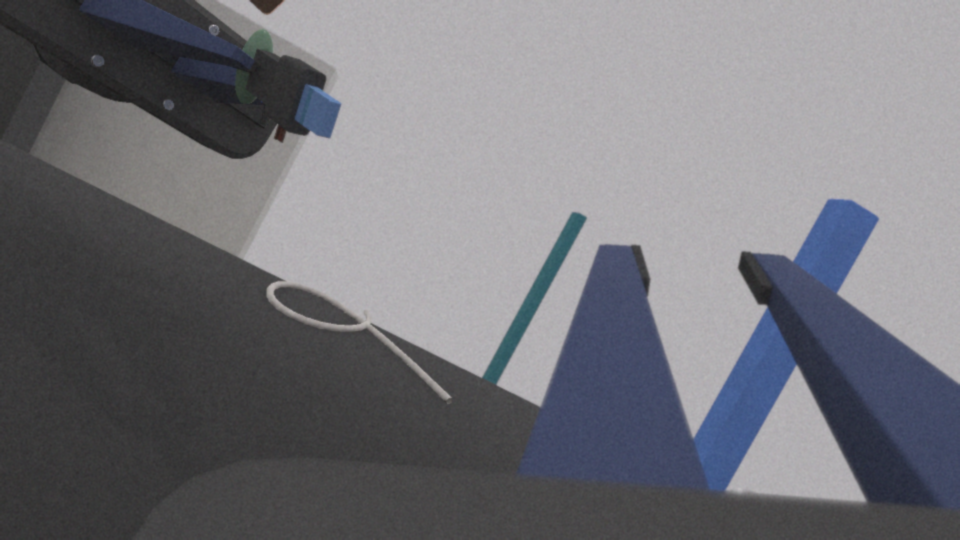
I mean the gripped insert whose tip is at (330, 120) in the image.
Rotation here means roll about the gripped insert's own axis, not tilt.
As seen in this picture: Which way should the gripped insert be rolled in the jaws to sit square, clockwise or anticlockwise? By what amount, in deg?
Clockwise, 20°
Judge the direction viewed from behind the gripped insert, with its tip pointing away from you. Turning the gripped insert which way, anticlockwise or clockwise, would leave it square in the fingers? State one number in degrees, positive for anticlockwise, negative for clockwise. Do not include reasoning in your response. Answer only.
20
